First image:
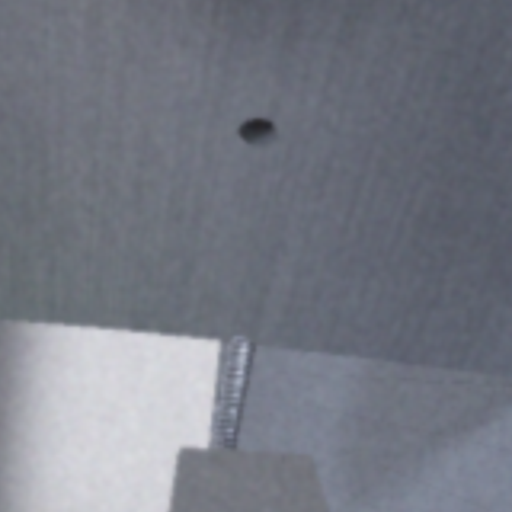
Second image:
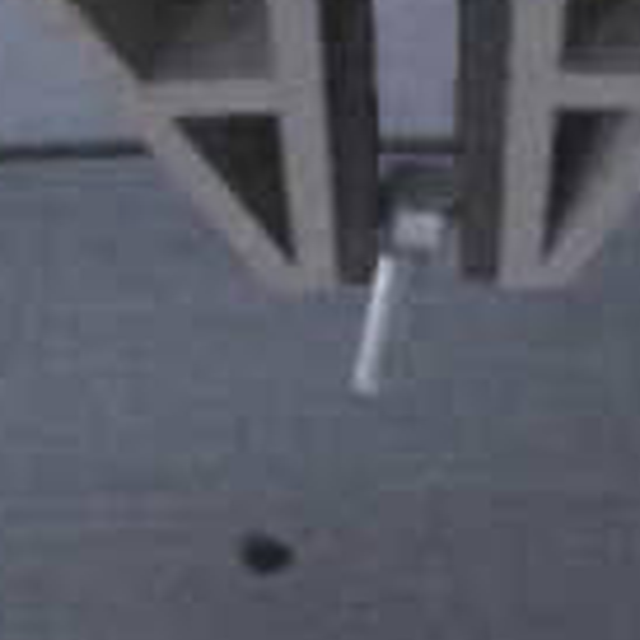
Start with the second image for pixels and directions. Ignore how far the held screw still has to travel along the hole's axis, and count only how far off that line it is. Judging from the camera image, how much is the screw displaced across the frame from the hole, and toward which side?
8.7 mm toward the right
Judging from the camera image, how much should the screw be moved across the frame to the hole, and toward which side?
8.7 mm toward the left
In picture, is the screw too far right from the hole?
Yes
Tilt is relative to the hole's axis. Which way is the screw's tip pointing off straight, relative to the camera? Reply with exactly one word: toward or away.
away
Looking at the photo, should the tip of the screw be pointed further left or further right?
It should be pointed further right.
